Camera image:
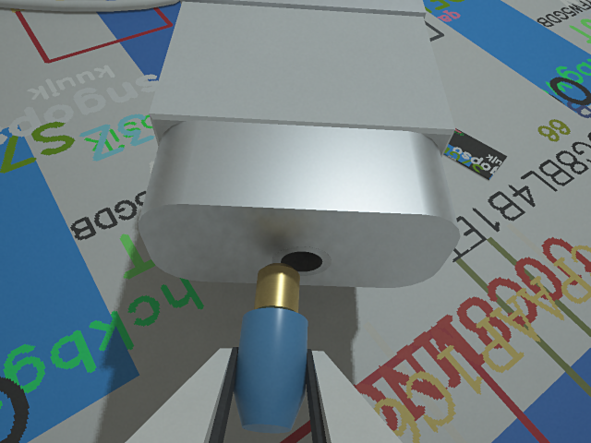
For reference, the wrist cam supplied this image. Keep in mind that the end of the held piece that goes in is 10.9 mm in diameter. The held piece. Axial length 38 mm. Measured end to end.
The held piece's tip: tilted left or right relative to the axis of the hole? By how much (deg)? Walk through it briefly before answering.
Tip at [279, 270]
30 mm back along its center line: [269, 390]
If it were straight, that would be at [274, 390]
The difference has a component of 5.4 px left
At about 4.55 px/mm, that's 5.4 / 4.55 = 1.2 mm
Its tail end leans asin(1.2 / 30) = 2° that way, so its tip points right
=> right, 2°
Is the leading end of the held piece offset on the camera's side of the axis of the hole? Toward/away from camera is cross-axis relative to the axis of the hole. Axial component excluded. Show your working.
Tip at [279, 270], hole at [301, 261]
Gap along the axis ≈ 3.8 mm
Pushed straight in, it lands at [279, 257]
Its miss has a component of 3.9 px towards the camera
Scale that way ≈ 1.86 px/mm
Offset = 3.9 / 1.86 = 2.1 mm
=> yes
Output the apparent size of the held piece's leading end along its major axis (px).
29 px
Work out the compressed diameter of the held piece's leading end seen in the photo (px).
14 px
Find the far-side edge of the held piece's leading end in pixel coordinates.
[279, 277]
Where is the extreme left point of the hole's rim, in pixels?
[280, 261]
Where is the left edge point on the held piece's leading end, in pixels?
[264, 269]
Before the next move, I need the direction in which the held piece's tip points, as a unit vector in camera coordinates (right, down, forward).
[0.05, -0.82, 0.57]
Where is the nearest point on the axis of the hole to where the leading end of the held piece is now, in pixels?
[301, 274]
